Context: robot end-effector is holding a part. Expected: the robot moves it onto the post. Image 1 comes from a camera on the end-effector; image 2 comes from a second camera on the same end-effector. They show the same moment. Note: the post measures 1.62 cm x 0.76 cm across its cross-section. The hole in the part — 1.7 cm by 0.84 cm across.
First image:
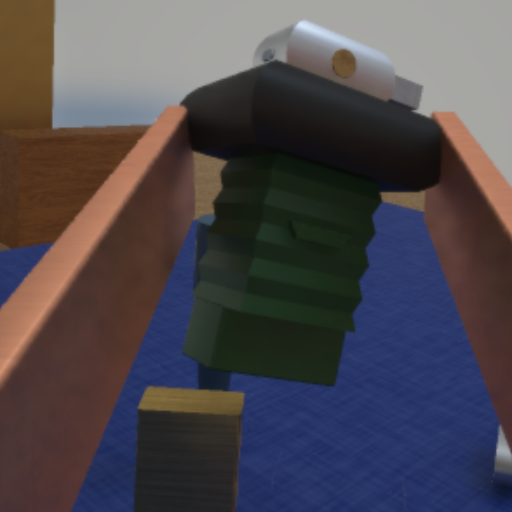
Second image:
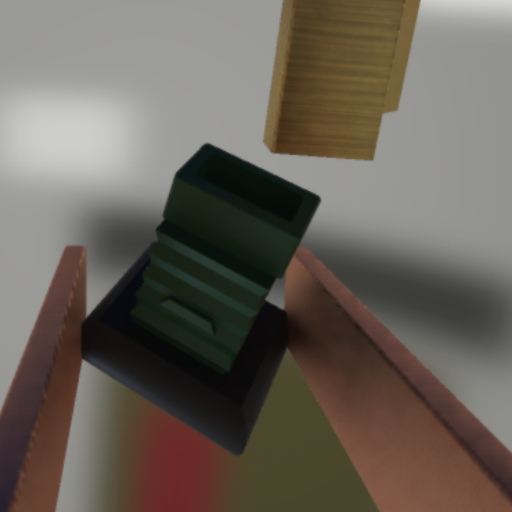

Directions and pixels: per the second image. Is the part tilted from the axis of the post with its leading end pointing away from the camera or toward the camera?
toward

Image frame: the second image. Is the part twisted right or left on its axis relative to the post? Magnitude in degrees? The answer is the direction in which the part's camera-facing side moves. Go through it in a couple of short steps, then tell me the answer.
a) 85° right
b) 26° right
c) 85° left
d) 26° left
Across its leading end, its midline runs from x=190, y=156 to x=313, y=216
Matched to the post, that would run from x=184, y=172 to x=314, y=198
So it's rolled about 26° left
Answer: d

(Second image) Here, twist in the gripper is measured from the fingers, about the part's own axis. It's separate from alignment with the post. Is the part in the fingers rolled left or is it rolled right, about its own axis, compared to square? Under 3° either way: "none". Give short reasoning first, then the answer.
Across its leading end, its midline runs from x=190, y=156 to x=313, y=216
Square in the fingers, that would run from x=184, y=174 to x=313, y=196
So it's rolled about 29° left
Answer: left

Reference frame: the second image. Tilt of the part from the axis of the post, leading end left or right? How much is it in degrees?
right, 13°

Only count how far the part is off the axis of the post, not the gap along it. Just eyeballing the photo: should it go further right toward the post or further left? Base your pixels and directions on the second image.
It should go further right.

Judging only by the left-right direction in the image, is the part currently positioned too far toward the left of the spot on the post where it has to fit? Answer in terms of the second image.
Yes

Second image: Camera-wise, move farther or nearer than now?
Farther

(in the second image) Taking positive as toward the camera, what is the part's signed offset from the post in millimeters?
+3.7 mm
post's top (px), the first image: x=192, y=400
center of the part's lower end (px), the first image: x=258, y=370
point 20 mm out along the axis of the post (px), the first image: x=199, y=281
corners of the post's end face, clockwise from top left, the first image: x=147, y=386, x=244, y=392, x=240, y=415, x=137, y=409
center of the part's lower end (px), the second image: x=249, y=185
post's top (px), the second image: x=316, y=150
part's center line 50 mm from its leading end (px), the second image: x=175, y=367
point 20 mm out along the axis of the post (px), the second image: x=297, y=262
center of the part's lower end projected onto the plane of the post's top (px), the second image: x=255, y=147
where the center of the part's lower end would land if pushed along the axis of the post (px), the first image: x=255, y=407

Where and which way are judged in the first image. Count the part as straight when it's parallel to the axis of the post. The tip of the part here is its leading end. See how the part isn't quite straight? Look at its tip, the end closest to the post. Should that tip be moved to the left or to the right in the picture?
Right

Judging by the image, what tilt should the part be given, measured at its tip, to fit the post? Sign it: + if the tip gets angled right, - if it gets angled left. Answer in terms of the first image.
9°

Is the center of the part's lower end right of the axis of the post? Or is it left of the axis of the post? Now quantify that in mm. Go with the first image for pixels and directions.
right, 10.1 mm

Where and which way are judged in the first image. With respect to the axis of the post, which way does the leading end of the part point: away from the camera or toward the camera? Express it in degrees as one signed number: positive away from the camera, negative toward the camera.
-18

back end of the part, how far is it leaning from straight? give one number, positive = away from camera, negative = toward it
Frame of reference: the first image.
+18°
